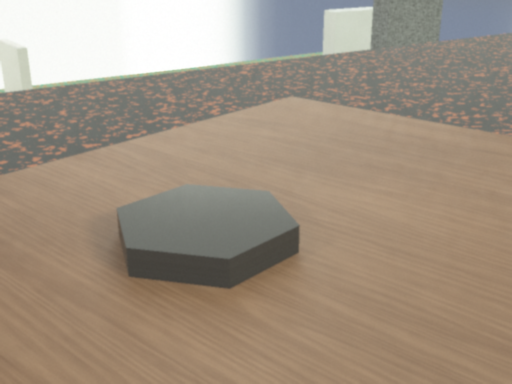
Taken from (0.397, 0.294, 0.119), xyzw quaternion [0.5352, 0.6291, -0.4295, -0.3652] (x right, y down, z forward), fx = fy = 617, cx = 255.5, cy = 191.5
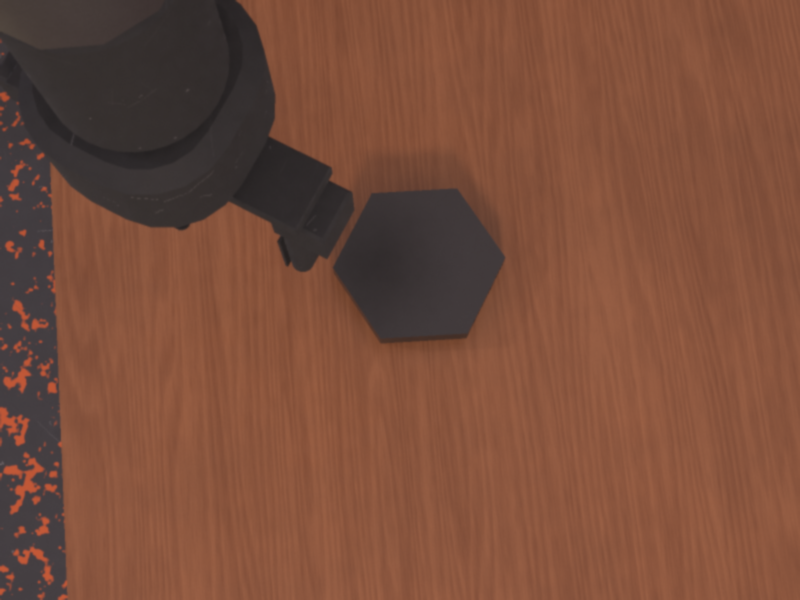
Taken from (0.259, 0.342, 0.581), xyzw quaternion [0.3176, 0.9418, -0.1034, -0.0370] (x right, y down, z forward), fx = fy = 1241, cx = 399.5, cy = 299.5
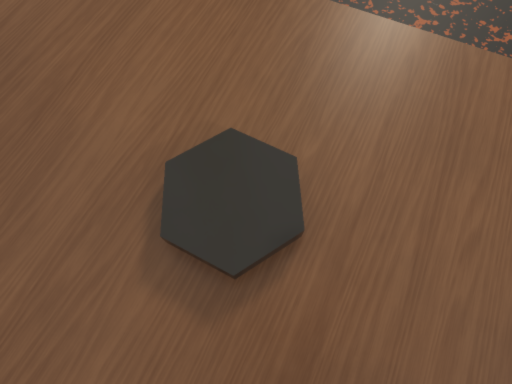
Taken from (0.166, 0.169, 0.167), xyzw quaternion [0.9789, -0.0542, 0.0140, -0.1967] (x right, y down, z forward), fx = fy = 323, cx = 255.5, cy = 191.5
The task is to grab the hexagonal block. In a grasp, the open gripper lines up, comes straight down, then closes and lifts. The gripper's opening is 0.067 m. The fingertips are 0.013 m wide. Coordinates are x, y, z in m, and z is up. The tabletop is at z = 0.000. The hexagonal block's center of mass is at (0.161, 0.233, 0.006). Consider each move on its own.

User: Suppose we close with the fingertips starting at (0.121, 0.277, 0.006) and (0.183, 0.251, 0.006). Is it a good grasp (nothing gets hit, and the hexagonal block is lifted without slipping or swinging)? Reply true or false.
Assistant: false

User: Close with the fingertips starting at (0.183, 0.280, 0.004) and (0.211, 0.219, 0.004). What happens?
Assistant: It slips out as the fingers close.
